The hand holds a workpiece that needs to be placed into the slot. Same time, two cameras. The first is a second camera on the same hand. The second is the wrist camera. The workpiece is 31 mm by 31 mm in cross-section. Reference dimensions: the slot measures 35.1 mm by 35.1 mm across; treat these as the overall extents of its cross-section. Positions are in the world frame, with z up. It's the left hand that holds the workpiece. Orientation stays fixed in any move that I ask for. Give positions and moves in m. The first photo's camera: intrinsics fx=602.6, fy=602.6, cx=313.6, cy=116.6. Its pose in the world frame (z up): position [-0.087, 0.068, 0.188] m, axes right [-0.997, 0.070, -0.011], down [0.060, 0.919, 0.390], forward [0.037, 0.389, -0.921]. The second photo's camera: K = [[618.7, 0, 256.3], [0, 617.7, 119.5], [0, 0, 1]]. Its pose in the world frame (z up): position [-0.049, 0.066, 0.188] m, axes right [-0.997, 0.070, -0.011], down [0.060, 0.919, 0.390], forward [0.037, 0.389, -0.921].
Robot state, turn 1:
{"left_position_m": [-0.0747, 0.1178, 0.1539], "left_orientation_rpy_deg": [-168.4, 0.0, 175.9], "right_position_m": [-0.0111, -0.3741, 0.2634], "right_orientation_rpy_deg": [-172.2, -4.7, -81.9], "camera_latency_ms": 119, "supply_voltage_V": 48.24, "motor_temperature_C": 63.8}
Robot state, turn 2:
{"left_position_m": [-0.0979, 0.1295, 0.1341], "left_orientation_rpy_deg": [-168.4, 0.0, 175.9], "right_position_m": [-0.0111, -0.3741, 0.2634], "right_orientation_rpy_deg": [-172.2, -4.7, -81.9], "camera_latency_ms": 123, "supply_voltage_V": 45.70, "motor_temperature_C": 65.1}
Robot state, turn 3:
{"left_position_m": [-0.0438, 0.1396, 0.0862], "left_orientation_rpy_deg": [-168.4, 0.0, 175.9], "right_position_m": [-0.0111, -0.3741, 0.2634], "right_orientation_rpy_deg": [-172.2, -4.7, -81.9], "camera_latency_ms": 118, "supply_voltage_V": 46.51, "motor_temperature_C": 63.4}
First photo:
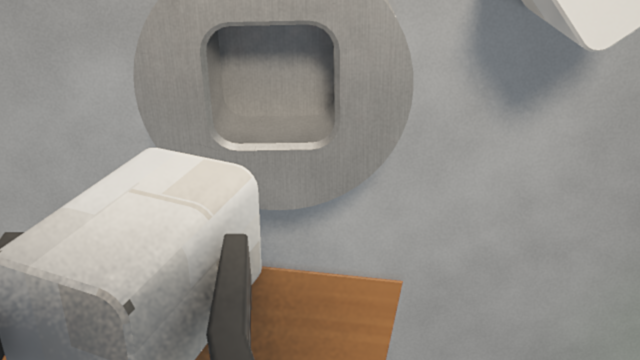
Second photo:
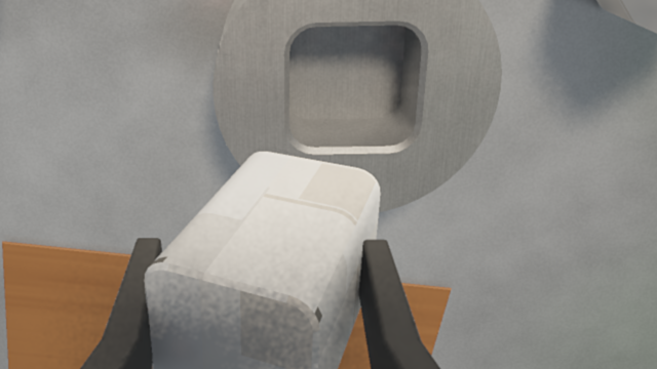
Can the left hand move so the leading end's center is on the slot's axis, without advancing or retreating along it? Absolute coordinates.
[-0.0590, 0.1230, 0.0862]

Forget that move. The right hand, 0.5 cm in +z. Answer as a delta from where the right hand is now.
[0.0000, 0.0000, 0.0050]
